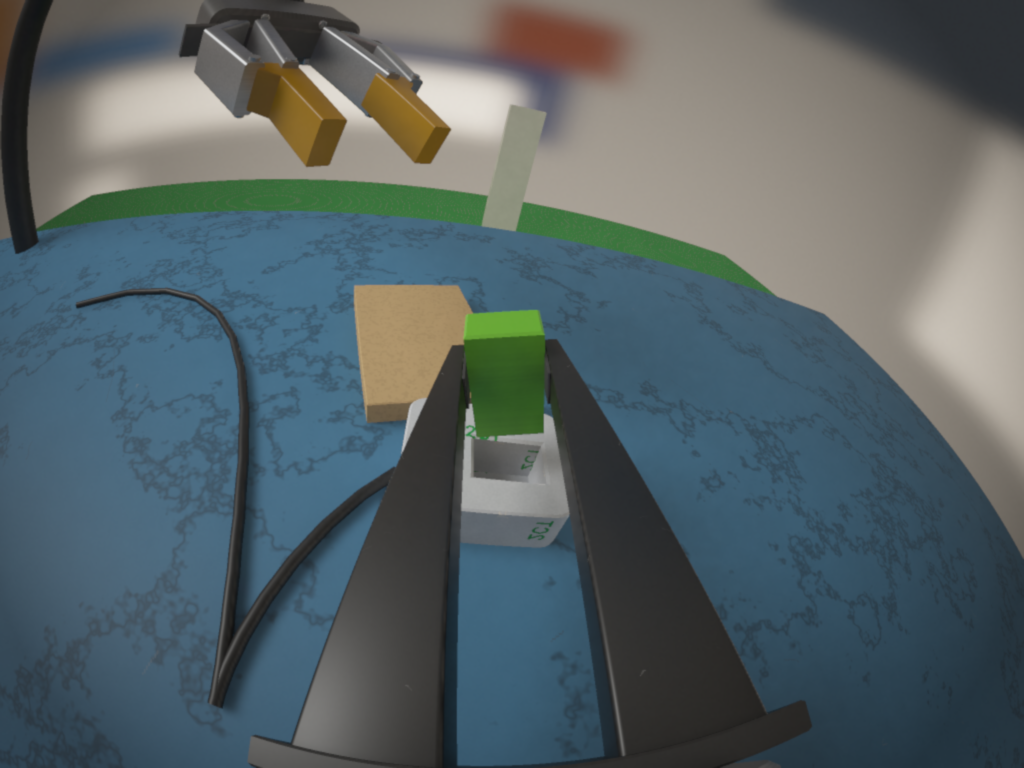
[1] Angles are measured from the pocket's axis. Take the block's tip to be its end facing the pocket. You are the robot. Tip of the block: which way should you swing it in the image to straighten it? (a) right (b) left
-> b
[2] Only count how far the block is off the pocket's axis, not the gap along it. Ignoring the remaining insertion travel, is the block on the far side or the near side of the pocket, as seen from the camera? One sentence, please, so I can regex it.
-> It is on the far side.
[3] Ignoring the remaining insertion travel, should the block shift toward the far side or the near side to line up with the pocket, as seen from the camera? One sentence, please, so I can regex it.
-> It should shift toward the near side.
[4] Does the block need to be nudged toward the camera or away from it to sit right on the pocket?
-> Toward it
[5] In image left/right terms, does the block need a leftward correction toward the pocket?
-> No
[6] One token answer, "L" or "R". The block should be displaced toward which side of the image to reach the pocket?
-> R
